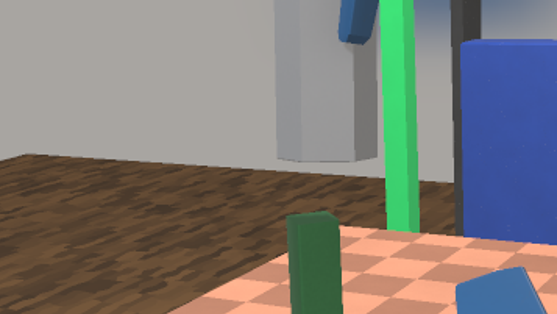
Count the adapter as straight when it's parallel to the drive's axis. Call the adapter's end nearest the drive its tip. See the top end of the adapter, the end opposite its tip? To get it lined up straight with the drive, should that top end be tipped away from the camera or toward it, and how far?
Toward the camera, 5.5 degrees.
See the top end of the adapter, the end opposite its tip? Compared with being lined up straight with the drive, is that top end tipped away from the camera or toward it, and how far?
Away from the camera, 5.5 degrees.
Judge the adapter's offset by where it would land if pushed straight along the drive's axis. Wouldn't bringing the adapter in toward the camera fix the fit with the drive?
Yes
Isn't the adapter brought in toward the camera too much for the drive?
No
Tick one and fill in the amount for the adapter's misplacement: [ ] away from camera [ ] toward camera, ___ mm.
Away from camera, 9.3 mm
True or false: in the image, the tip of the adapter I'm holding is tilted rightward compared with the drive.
False
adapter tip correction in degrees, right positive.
1.7
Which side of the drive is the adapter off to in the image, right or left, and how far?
Right, 3.9 mm
